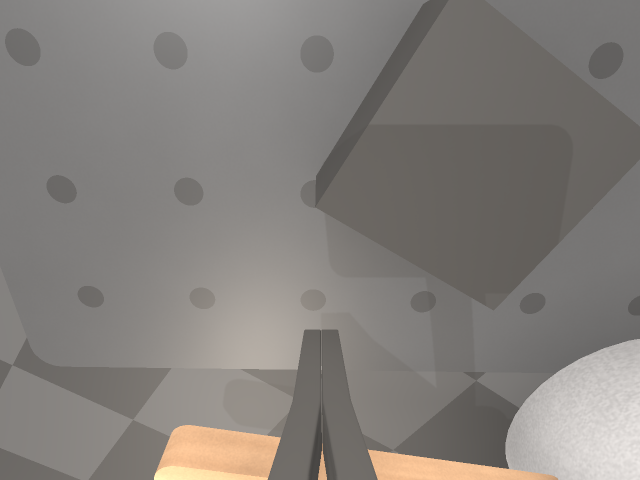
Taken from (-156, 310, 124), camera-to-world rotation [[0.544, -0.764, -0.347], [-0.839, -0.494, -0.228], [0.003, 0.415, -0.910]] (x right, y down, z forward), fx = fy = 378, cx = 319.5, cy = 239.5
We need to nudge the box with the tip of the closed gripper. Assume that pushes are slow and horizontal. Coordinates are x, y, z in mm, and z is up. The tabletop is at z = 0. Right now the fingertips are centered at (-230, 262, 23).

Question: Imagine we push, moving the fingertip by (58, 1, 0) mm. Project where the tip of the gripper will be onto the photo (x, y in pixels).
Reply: (429, 217)

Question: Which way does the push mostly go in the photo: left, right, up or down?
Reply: up

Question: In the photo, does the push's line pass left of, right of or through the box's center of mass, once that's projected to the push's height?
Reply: Through it

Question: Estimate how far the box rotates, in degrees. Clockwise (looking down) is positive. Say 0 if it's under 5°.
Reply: 0
